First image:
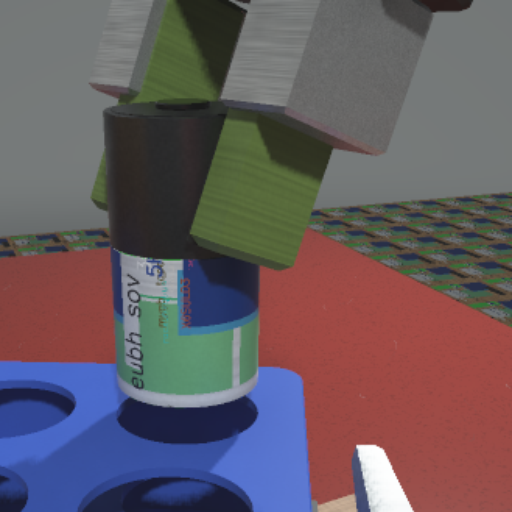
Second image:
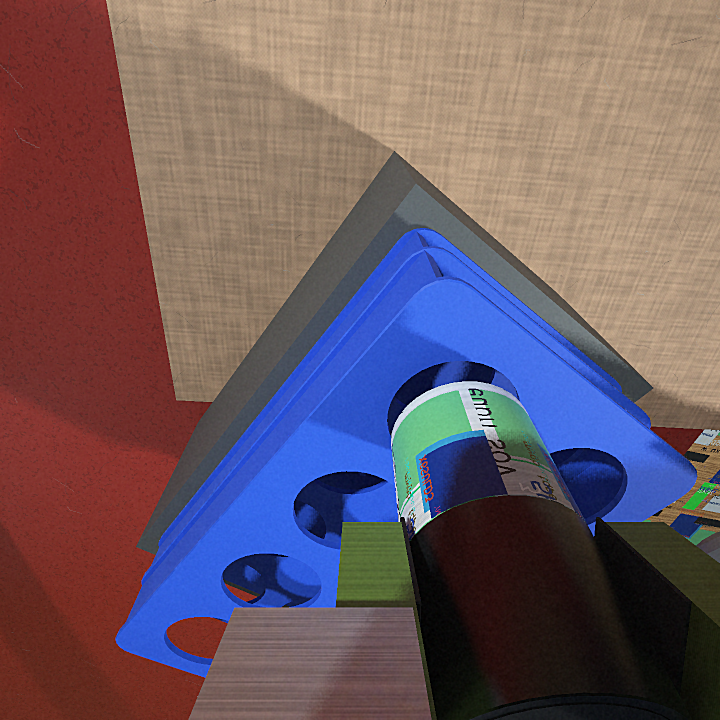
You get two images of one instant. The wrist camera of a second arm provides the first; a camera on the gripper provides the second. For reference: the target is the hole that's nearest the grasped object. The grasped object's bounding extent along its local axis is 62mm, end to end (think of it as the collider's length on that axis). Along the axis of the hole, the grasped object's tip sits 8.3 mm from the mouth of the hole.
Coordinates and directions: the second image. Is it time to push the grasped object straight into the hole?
Yes. It's lined up and straight, so push it straight in.
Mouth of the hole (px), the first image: [187, 411]
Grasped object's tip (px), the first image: [187, 379]
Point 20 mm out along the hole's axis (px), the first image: [185, 332]
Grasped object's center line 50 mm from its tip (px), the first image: [183, 162]
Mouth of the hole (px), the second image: [453, 418]
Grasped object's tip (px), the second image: [459, 438]
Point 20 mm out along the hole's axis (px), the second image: [469, 474]
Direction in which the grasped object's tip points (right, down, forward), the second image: [-0.01, -0.52, 0.85]
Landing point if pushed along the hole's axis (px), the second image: [453, 417]
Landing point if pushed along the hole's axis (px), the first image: [188, 411]
